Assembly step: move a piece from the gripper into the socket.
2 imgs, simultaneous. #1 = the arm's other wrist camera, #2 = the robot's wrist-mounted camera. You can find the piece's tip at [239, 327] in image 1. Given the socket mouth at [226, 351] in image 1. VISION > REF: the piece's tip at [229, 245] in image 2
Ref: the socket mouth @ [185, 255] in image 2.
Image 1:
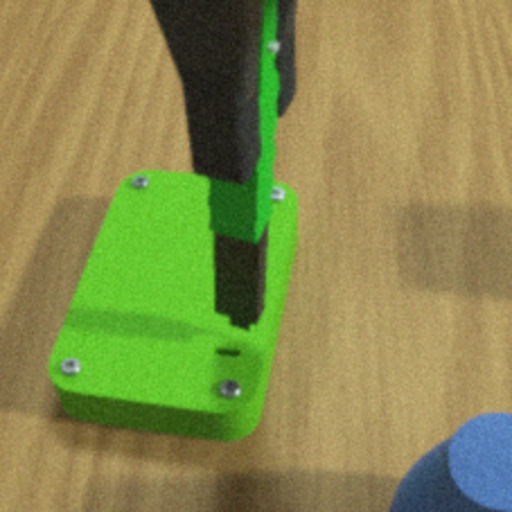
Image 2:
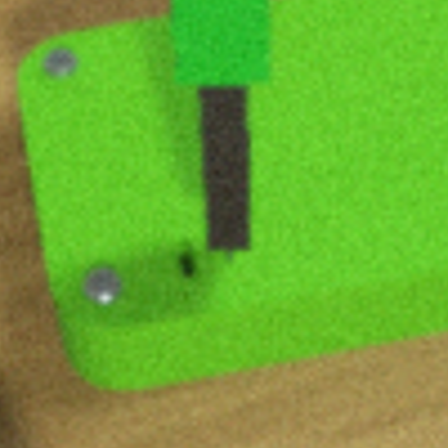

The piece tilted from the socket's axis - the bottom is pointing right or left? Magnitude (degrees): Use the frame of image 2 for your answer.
left, 1°

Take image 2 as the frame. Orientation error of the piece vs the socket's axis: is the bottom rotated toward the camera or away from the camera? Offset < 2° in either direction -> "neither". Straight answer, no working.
away

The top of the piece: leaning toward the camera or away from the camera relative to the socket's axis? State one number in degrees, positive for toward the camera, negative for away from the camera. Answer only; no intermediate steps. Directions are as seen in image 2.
3

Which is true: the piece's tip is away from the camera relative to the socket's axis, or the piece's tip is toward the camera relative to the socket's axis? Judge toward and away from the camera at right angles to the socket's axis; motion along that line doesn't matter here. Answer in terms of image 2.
toward

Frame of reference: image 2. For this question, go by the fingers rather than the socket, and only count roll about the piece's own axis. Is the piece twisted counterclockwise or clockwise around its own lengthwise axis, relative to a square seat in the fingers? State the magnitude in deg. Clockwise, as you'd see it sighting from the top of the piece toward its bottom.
0°

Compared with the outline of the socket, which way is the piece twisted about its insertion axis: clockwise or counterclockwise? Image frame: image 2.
It's twisted clockwise.
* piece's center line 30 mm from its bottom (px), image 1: [240, 225]
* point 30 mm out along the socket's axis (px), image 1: [215, 253]
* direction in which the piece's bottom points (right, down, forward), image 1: [0.00, 0.59, 0.81]
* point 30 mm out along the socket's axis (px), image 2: [165, 58]
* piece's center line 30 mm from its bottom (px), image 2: [222, 56]
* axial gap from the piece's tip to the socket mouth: 3 mm
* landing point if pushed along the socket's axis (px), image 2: [230, 262]
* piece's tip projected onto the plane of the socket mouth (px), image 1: [240, 335]

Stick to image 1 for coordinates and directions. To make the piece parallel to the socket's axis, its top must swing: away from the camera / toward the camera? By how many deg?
0°

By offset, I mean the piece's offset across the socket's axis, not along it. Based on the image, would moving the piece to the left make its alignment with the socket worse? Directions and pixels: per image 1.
No

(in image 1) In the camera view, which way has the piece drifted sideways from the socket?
To the right
